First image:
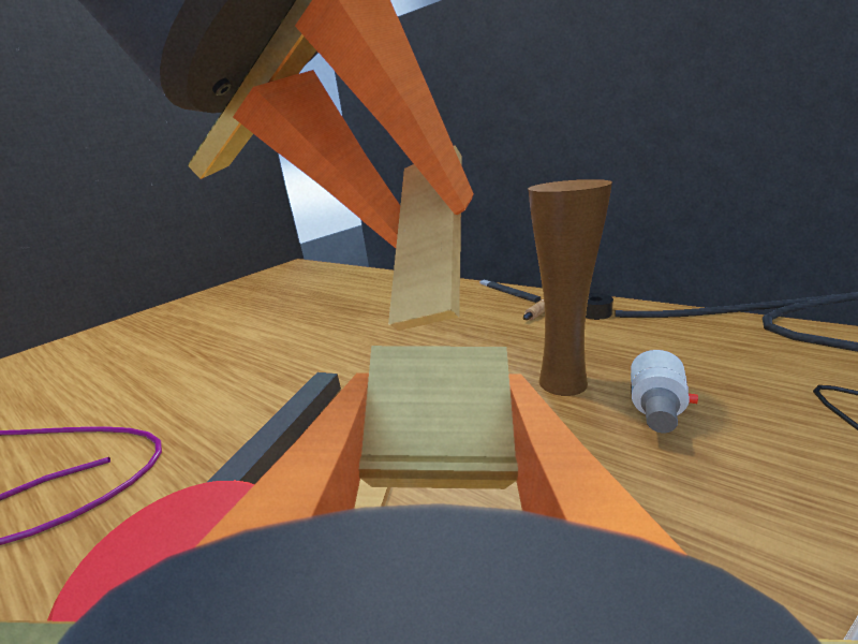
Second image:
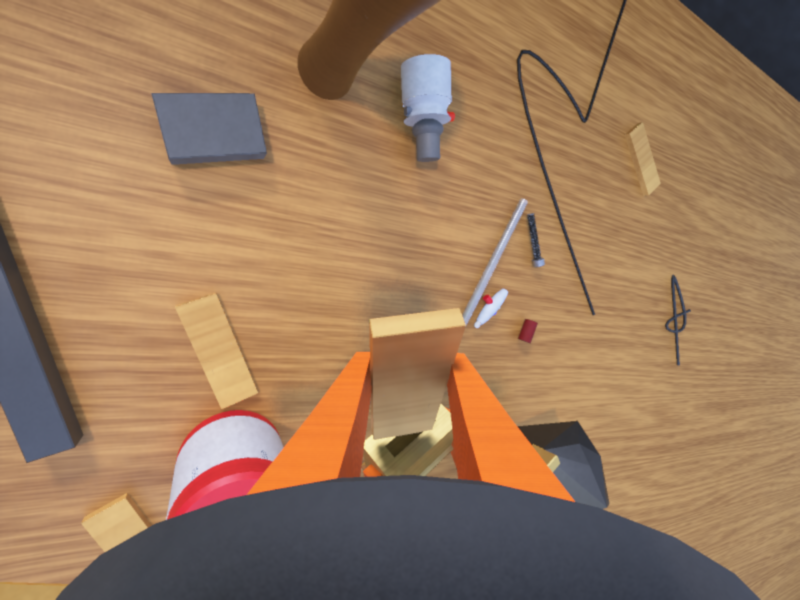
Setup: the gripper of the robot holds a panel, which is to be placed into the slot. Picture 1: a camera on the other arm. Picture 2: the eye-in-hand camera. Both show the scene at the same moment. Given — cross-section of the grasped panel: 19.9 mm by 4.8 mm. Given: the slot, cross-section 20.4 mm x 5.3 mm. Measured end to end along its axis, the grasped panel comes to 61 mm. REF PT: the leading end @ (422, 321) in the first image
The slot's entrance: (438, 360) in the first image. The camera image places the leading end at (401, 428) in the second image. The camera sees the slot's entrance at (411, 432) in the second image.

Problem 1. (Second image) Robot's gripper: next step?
Tilt the panel's rear end 2 degrees left, pivoting on its leading end. Turn it 30 degrees counterclockwise, as seen from its rear end. Move the panel 3 mm right and 3 mm to the far side. Then push it straight in.
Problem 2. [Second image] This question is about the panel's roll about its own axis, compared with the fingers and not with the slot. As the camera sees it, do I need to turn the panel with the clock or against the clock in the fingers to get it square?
with
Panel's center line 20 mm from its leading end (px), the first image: (426, 260)
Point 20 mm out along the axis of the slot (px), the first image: (438, 294)
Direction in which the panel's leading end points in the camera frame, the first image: [-0.05, 0.89, -0.45]
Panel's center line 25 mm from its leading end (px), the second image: (406, 395)
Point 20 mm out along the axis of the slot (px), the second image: (413, 410)
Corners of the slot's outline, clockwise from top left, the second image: (384, 445), (426, 410), (436, 420), (394, 457)
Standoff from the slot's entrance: 12 mm
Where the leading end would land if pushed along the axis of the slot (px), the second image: (401, 440)
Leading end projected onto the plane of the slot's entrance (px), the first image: (421, 360)
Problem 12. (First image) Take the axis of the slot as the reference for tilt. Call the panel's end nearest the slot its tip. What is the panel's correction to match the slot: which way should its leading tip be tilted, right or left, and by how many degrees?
Right, 2 degrees
